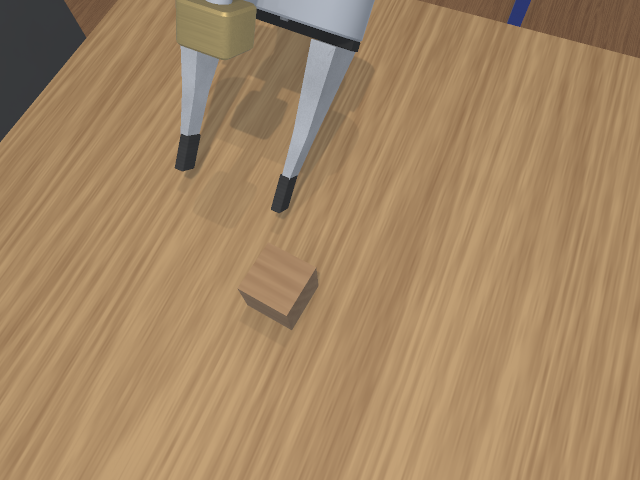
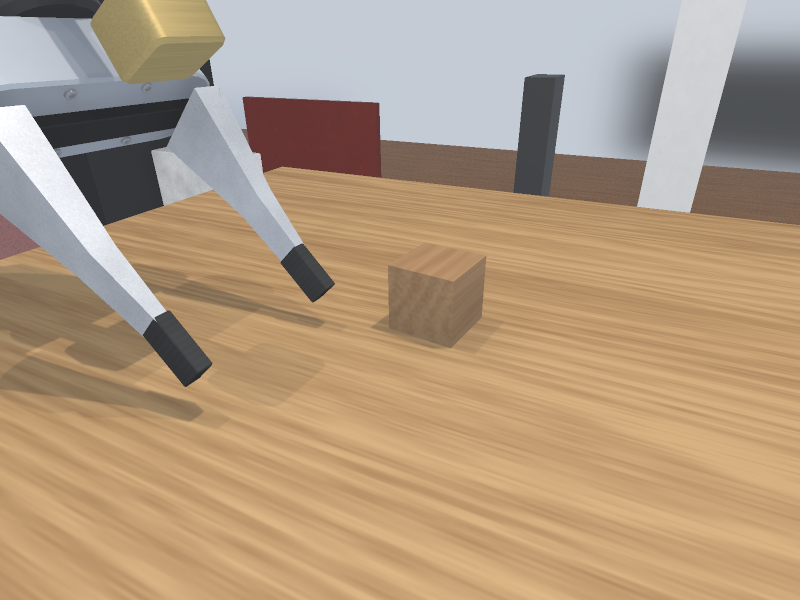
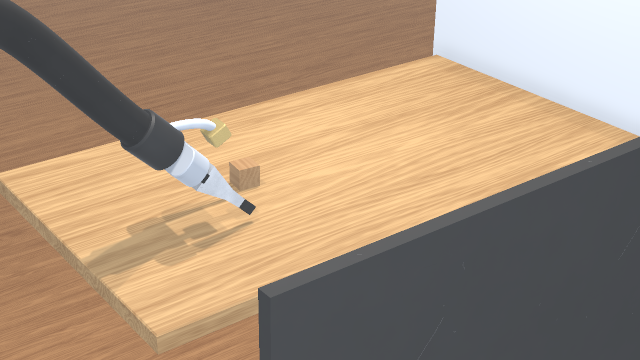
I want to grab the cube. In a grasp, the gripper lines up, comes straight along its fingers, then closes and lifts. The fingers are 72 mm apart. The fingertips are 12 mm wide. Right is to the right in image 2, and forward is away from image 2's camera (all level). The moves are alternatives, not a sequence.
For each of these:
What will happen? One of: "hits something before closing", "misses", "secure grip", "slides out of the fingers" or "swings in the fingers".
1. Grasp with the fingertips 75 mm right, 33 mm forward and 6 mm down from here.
secure grip
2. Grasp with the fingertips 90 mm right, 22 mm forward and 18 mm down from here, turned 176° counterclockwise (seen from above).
hits something before closing
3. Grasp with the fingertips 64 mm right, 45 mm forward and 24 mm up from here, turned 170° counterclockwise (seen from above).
misses
